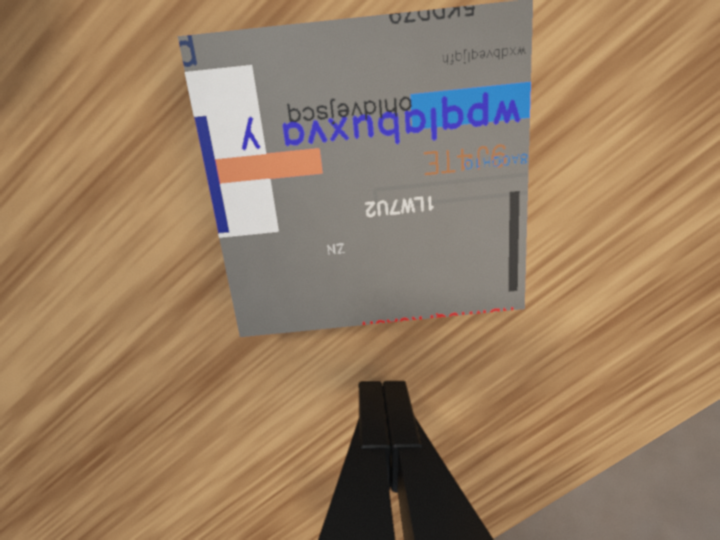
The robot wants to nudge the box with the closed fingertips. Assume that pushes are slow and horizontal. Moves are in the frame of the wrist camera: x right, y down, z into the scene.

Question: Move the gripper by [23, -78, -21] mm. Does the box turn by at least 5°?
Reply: Yes

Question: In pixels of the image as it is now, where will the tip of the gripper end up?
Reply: [454, 191]

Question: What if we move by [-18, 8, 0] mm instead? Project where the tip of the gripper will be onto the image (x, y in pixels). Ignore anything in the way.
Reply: [336, 420]
